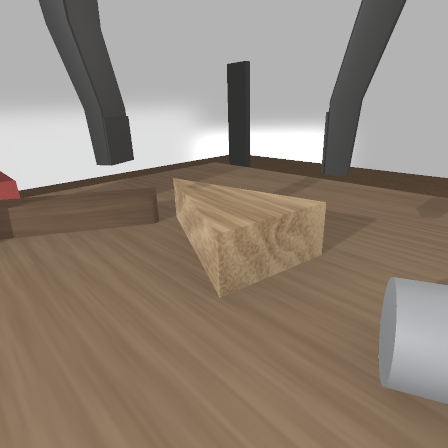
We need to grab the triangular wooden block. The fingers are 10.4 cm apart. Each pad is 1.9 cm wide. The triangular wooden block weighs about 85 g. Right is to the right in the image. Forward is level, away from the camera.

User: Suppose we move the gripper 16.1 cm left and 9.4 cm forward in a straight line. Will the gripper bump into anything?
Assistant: No
